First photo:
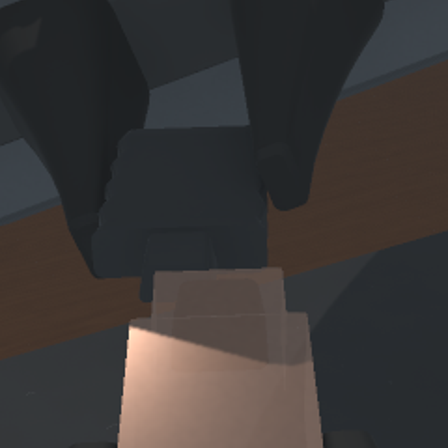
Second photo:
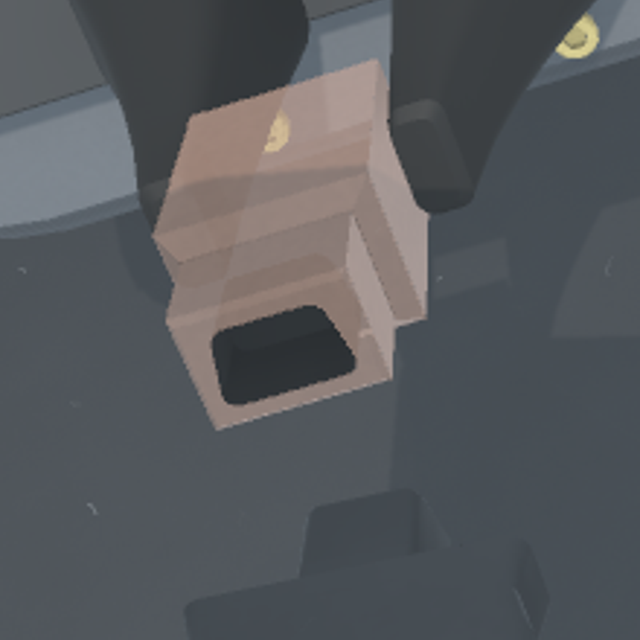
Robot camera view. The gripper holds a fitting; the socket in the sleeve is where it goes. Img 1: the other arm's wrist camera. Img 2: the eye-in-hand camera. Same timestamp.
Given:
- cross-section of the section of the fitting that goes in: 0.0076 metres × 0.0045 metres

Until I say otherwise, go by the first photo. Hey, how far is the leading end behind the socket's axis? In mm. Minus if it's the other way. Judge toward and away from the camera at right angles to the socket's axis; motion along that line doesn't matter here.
6
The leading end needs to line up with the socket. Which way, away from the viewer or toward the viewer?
toward
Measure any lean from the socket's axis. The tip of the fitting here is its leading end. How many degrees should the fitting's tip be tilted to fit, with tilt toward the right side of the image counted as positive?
3°
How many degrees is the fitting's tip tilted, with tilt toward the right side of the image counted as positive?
-3°
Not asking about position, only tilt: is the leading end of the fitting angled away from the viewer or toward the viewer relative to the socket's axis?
toward
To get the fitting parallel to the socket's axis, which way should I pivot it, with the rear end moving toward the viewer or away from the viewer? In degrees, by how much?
4° toward
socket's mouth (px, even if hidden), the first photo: (219, 303)
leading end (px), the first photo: (175, 283)
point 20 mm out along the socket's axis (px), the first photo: (217, 168)
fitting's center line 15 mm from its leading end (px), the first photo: (187, 198)
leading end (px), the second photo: (373, 526)
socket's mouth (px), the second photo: (278, 354)
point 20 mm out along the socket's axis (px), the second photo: (234, 632)
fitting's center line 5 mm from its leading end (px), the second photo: (366, 607)
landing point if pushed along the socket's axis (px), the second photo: (380, 410)
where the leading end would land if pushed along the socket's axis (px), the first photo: (172, 354)
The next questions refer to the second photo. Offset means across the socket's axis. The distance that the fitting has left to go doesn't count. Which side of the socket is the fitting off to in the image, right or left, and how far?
Right, 6 mm
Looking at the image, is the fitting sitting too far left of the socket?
No
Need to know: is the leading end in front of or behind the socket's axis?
behind
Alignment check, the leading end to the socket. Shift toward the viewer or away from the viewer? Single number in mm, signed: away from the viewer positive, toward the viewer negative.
-3
